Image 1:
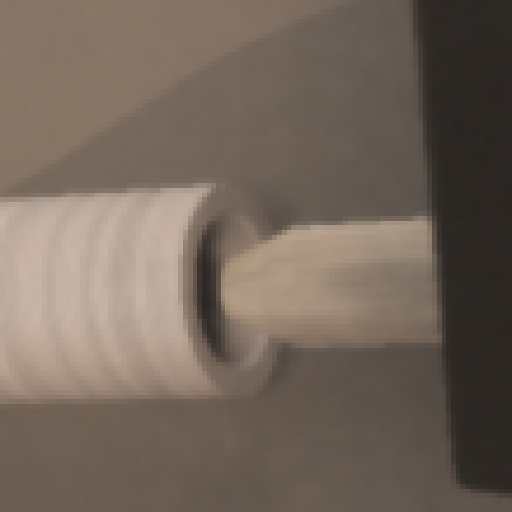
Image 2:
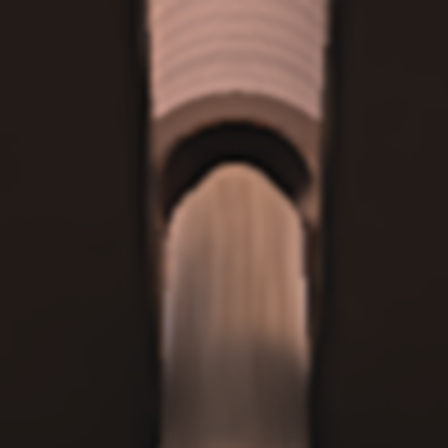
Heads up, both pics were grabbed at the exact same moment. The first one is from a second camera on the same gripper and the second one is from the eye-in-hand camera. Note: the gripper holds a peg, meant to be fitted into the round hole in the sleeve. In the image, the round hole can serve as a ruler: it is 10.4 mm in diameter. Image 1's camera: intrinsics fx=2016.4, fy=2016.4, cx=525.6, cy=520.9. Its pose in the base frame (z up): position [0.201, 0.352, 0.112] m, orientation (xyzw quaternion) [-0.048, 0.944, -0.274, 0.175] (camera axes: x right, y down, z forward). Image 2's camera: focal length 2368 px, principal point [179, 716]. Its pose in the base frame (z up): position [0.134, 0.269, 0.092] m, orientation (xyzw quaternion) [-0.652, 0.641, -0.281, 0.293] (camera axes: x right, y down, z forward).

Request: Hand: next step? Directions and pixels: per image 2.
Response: It's lined up and straight, so slide it straight in.
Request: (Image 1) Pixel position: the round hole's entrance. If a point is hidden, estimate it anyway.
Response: [235, 291]
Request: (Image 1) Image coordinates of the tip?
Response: [237, 291]
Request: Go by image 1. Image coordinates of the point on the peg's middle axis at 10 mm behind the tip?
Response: [363, 284]
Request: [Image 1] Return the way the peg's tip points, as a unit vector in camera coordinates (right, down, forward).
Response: [-0.93, 0.01, 0.36]
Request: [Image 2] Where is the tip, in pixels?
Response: [235, 198]
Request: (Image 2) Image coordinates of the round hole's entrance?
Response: [235, 197]
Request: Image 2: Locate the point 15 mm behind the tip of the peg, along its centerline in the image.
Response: [235, 323]
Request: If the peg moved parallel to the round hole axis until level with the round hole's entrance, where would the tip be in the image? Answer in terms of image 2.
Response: [235, 197]
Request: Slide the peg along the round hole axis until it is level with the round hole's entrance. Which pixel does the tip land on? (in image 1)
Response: [235, 291]
